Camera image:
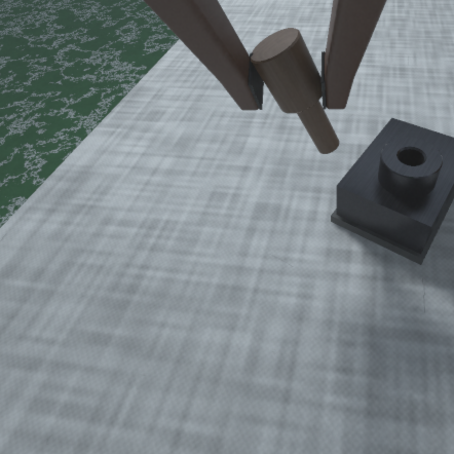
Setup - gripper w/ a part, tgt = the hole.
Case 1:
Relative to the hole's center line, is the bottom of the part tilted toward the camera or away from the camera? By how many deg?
away, 5°

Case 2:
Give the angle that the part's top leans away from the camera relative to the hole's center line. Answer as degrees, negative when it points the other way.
-5

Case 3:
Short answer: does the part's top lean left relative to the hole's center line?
yes

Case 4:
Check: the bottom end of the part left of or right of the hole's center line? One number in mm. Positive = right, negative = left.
-32.6

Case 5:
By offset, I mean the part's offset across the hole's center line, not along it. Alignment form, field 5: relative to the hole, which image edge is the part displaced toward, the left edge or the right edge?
Left edge
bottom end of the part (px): (328, 145)
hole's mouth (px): (411, 156)
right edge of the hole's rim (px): (424, 157)
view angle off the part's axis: 52°
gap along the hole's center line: 3.9 mm
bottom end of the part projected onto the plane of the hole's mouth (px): (328, 153)
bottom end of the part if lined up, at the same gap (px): (413, 148)
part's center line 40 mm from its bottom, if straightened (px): (326, 41)
